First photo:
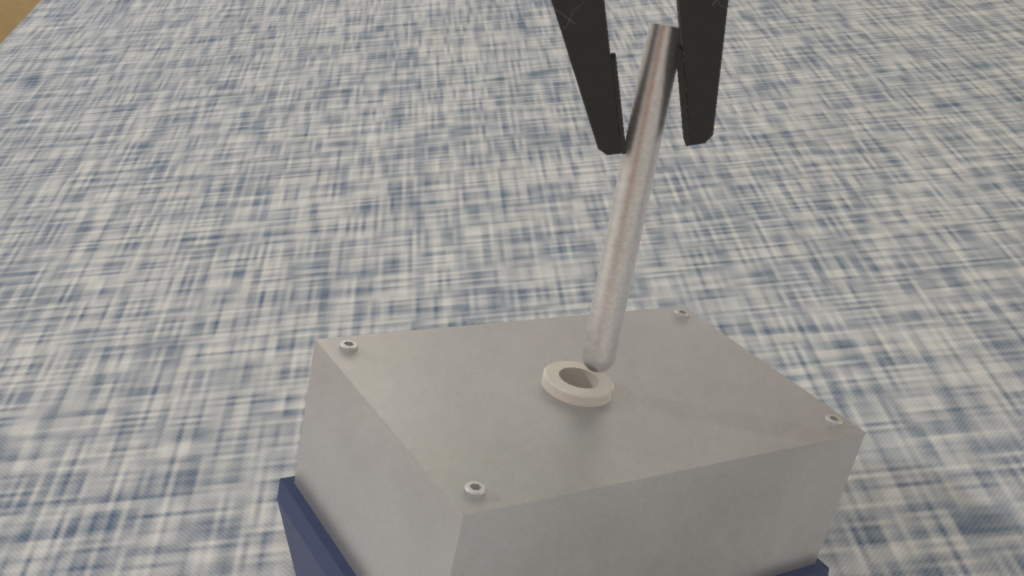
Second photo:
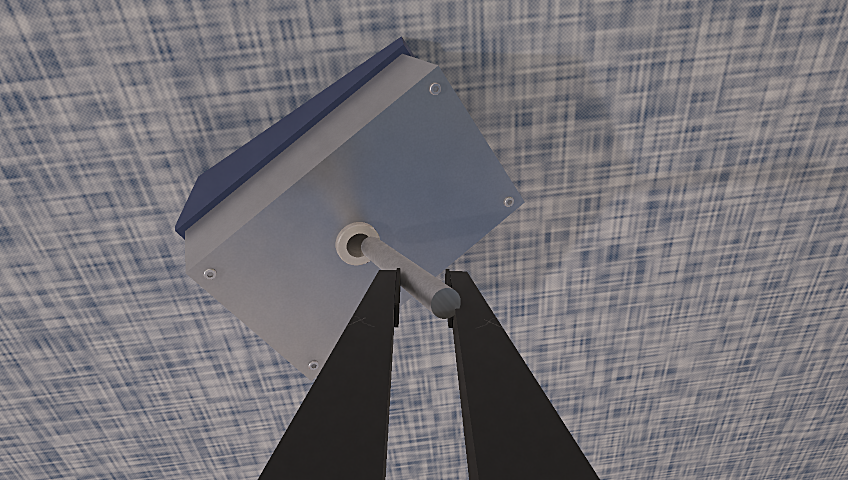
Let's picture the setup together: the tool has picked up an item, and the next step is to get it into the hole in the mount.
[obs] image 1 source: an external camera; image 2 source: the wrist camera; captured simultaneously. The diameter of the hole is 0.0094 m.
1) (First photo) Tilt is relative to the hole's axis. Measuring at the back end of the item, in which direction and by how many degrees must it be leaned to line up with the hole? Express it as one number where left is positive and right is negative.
-3°
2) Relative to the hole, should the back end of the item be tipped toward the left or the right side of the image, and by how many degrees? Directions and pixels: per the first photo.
Toward the right side, 3 degrees
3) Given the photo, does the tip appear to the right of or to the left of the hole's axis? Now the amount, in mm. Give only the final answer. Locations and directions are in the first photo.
right, 3.1 mm
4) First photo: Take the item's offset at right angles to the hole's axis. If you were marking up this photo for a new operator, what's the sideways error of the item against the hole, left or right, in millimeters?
Right, 3.1 mm
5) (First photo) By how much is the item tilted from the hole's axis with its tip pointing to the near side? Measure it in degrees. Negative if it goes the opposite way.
+12
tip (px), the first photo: [595, 371]
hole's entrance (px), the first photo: [579, 377]
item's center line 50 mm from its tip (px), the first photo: [641, 150]
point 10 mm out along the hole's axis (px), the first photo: [589, 338]
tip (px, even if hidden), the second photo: [369, 245]
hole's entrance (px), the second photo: [359, 245]
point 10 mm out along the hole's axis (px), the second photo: [366, 256]
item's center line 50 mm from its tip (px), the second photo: [411, 277]
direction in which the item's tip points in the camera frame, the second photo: [-0.33, -0.17, 0.93]
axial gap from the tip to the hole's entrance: 2.1 mm
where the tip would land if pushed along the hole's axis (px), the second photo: [367, 243]
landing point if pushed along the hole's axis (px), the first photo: [593, 379]
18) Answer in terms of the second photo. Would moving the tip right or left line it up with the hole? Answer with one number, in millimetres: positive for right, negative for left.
-3.2
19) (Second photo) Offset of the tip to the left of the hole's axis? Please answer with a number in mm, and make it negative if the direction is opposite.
-3.2
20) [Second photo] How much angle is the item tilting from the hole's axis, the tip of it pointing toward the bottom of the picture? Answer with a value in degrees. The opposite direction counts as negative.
+13
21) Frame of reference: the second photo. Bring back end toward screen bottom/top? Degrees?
Toward screen bottom, 13°
